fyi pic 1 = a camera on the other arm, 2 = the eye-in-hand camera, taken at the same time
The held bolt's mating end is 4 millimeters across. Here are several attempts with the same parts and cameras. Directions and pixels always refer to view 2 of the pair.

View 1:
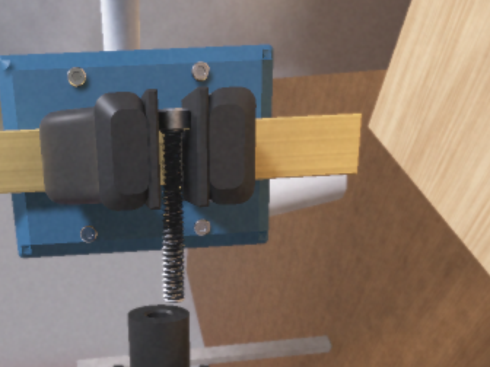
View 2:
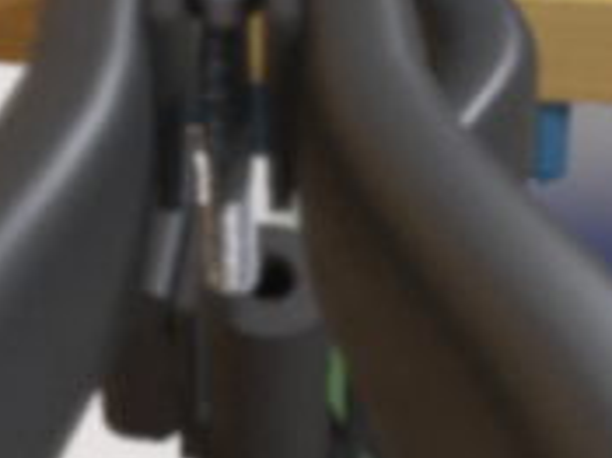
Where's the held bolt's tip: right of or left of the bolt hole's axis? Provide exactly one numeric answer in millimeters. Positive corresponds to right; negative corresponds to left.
-3.0
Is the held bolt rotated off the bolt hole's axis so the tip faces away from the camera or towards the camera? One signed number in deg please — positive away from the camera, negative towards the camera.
0.0
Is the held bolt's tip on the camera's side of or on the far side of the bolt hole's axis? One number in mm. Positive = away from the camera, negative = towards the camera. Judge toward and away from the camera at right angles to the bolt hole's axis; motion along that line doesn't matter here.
-1.4
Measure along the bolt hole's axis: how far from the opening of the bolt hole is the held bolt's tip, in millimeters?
1.9 mm

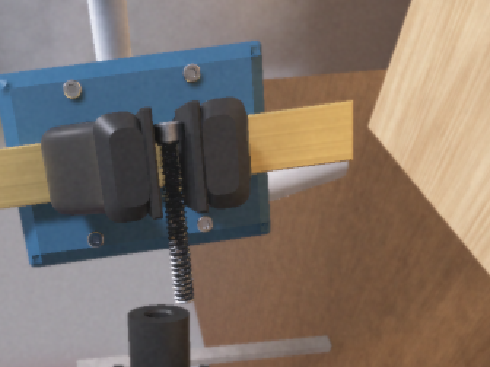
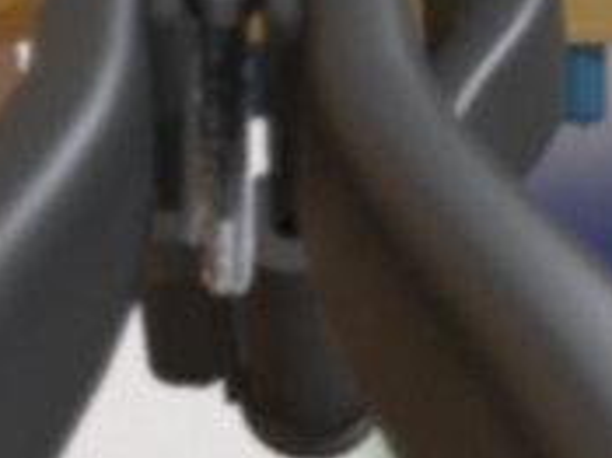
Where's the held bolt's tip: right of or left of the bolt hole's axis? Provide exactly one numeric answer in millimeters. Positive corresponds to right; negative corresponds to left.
-6.1
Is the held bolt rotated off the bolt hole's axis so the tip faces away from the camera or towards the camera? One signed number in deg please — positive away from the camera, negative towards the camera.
-0.2
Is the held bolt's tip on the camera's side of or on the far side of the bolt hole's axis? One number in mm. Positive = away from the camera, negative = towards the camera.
-5.4
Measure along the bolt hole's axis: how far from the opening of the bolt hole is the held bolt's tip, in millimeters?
0.3 mm

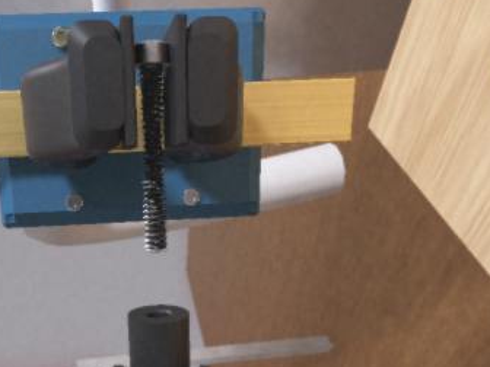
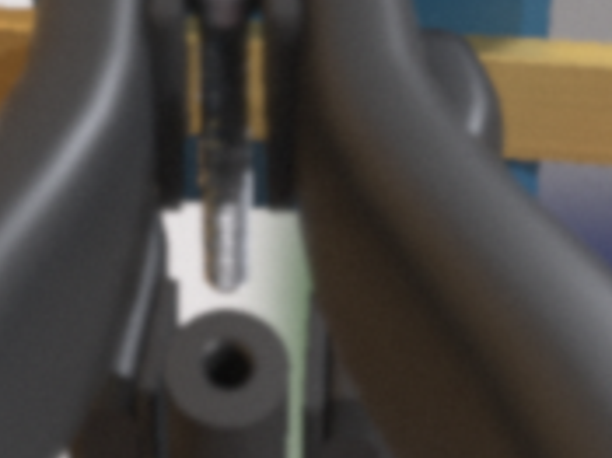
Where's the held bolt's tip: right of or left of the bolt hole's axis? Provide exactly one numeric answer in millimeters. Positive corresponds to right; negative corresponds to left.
0.0
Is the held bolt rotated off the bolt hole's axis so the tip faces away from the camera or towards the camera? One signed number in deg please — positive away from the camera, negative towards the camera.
0.0
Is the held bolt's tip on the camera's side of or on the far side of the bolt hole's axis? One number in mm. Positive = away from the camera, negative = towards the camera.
0.0
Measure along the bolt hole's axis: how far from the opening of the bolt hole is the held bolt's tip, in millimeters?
11.3 mm

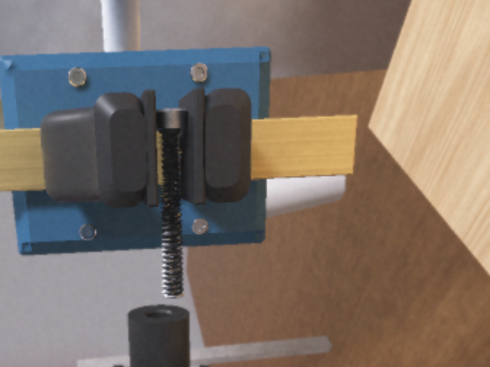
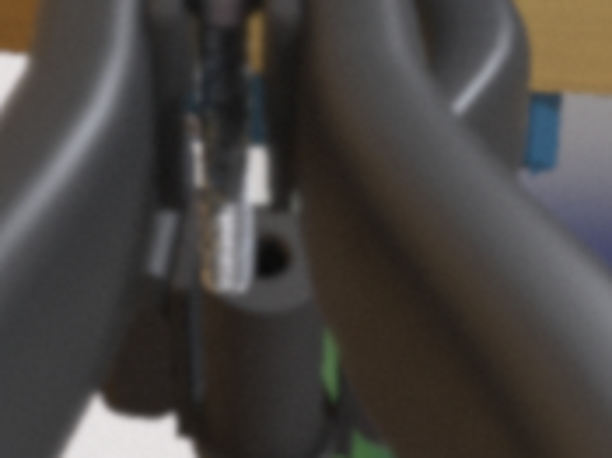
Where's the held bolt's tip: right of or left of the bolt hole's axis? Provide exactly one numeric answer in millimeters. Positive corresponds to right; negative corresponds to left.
-3.2
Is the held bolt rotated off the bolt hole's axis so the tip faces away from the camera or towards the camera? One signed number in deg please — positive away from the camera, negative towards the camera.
0.0
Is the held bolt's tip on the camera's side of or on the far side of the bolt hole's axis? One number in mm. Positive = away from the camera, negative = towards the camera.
-3.8
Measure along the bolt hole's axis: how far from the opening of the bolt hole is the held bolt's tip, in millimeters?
2.1 mm
